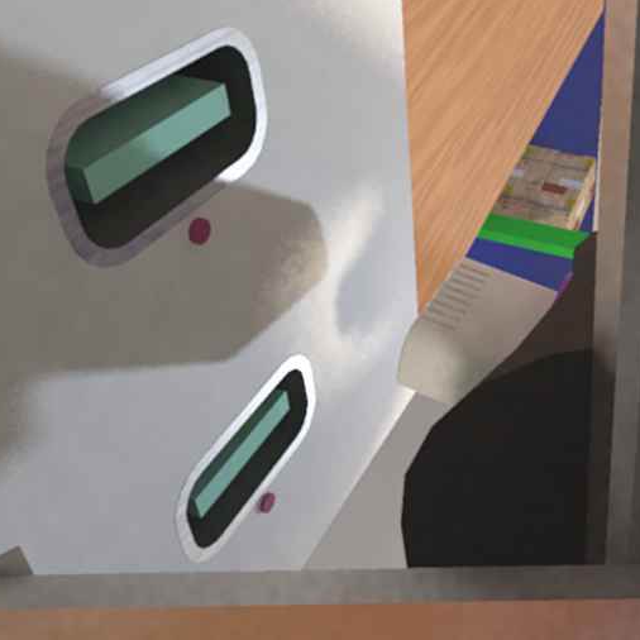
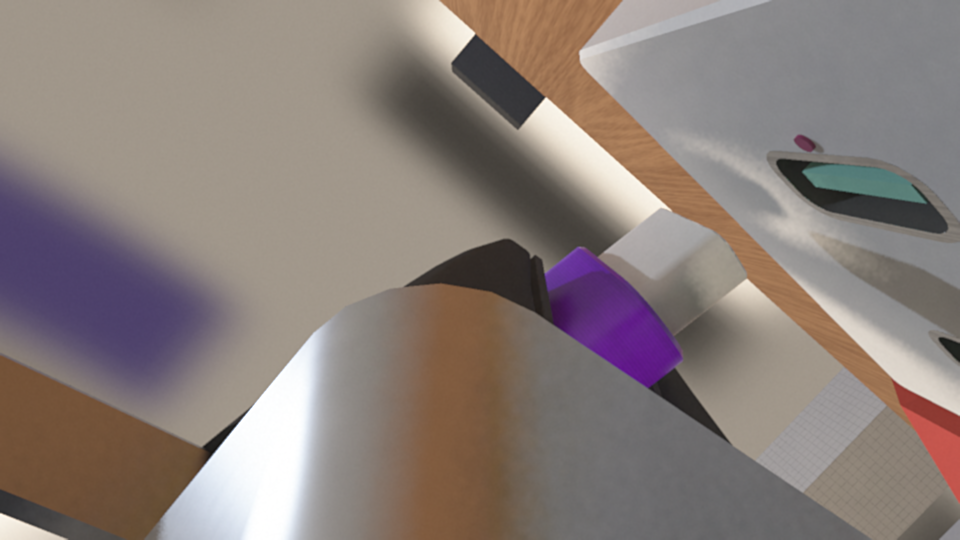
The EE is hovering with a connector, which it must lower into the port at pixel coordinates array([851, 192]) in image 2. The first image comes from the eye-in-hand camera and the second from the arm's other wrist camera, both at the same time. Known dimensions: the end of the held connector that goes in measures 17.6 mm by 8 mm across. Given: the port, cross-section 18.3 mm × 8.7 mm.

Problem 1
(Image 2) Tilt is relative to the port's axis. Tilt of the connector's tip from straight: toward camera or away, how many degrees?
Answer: Away, 4°

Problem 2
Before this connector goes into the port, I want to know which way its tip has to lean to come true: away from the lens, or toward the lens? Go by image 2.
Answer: Toward the lens

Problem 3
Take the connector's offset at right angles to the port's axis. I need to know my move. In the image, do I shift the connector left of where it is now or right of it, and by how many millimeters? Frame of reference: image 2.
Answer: Right of it, 8.4 mm

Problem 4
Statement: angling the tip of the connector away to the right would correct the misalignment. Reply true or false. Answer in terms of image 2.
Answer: false

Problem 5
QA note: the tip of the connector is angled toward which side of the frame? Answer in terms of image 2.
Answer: Right

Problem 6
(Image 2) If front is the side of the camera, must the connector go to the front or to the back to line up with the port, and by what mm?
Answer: To the front, 19.4 mm.
